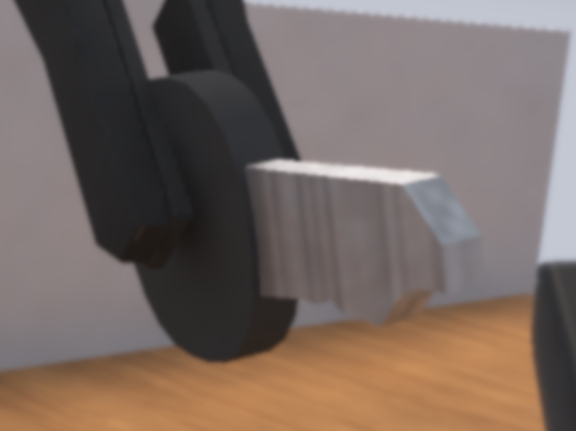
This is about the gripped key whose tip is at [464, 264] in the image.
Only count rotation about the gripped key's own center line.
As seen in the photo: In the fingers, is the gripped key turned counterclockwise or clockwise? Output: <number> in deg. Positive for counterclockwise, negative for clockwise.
+11
